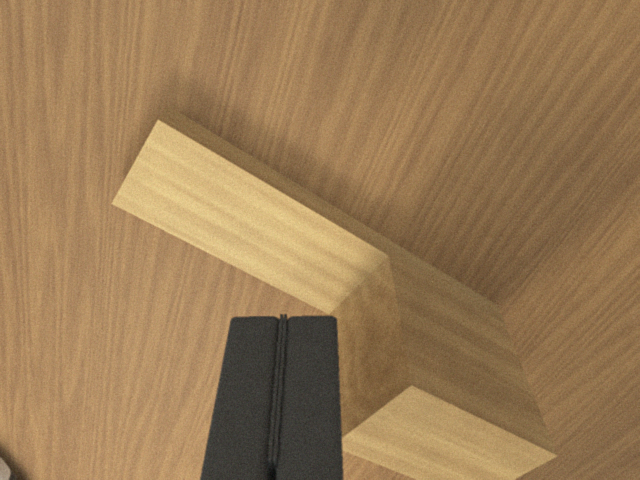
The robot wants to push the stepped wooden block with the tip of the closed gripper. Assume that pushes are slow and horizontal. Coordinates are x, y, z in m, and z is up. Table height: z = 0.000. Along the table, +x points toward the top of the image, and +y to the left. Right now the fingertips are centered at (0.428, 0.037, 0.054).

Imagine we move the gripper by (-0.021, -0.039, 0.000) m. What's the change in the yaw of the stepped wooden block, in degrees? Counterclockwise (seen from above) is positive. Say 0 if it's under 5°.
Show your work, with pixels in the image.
The push goes from (285, 333) to (425, 383).
In the image, it goes mostly right.
The center of mass is at (395, 337). Projected to the push's height, it's at (406, 408).
The push's line passes above the center of mass.
Pushing right, above the center of mass, turns it clockwise.
Answer: -16
